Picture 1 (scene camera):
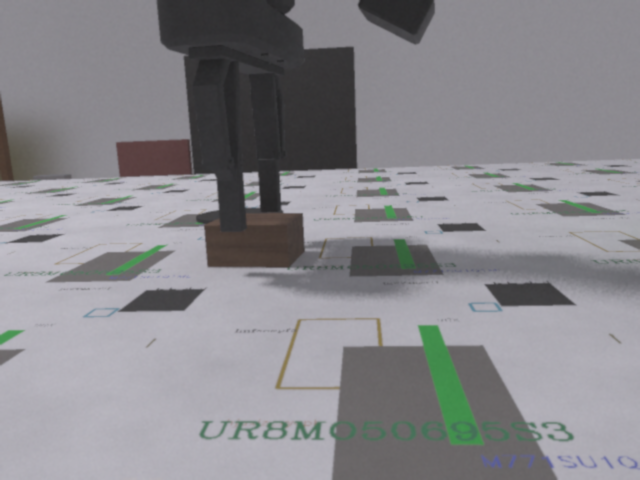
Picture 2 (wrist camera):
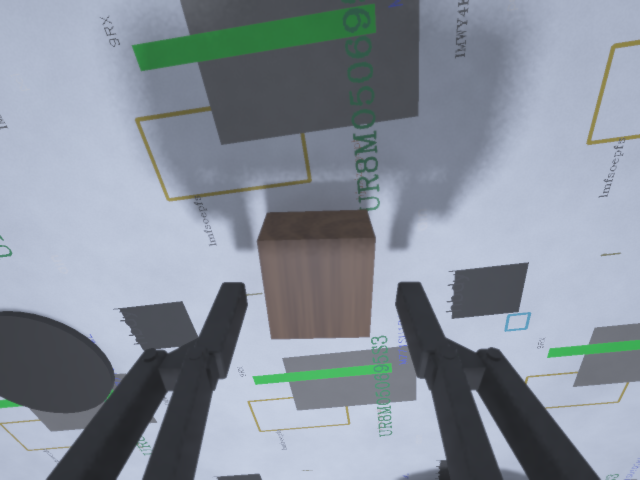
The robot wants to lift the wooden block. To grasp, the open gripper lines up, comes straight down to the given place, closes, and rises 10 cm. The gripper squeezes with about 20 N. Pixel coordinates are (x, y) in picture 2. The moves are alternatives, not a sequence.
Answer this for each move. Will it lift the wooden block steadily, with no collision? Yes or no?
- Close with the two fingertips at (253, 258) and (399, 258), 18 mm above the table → Yes
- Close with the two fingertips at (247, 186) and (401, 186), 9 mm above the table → No
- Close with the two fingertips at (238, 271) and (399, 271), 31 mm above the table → No
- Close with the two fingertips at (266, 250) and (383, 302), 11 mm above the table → No
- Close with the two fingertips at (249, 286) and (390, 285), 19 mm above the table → Yes
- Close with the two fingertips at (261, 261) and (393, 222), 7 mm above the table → Yes
